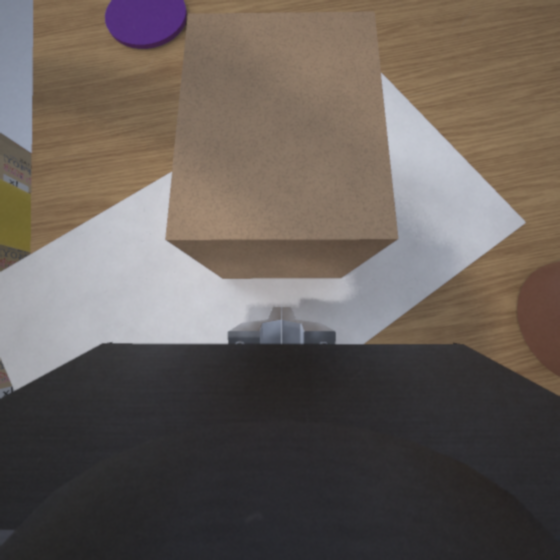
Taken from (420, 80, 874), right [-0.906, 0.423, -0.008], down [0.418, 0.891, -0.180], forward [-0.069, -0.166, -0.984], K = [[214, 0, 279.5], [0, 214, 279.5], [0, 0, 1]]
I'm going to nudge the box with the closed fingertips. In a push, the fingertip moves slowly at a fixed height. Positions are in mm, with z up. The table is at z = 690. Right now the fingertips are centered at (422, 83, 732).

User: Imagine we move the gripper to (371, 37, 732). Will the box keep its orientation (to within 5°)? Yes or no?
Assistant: No

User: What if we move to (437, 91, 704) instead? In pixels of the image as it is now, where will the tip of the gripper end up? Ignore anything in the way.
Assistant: (267, 342)

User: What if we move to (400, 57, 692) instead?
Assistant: (291, 284)
